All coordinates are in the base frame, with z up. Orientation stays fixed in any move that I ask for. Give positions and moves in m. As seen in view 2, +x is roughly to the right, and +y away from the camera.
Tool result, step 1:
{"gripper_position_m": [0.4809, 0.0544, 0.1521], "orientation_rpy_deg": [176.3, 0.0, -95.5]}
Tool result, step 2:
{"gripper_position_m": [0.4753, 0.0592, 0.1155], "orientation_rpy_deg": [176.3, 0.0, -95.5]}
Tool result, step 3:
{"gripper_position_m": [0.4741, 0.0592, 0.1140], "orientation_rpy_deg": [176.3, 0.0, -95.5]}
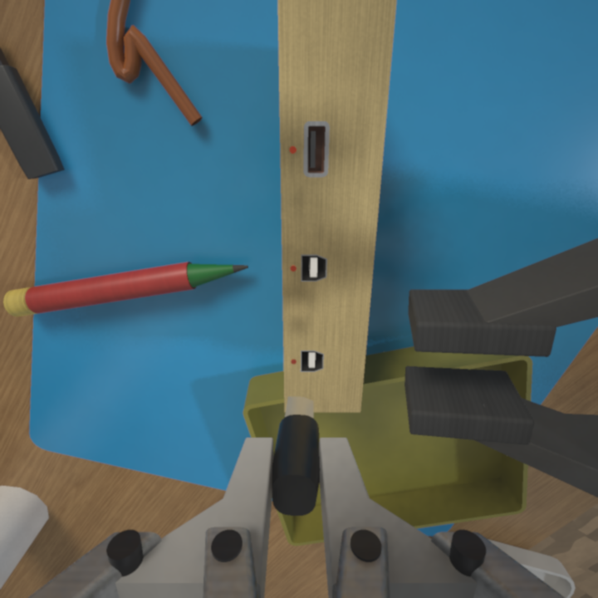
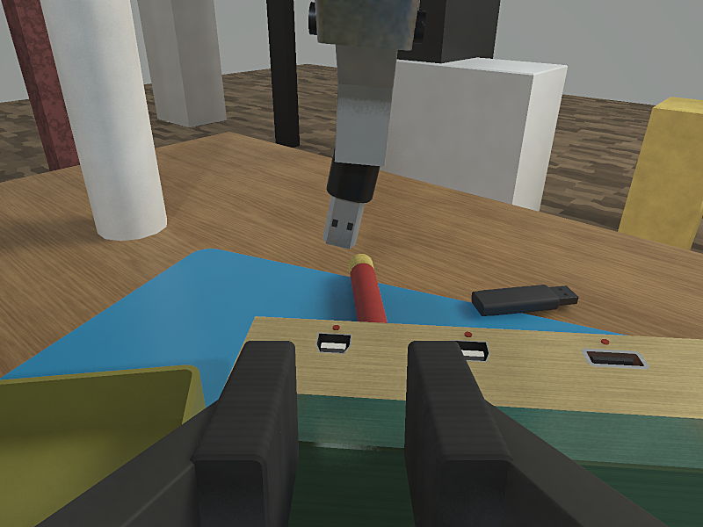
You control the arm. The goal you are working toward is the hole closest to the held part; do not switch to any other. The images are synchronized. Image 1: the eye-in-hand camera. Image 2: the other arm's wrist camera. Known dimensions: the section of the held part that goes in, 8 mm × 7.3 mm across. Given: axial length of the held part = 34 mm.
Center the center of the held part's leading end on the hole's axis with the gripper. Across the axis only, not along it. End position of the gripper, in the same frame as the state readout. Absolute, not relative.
[0.4725, 0.0549, 0.1140]
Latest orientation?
[176.3, 0.0, -95.5]
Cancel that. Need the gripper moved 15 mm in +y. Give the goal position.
[0.4741, 0.0742, 0.1140]
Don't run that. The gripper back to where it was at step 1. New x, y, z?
[0.4809, 0.0544, 0.1521]
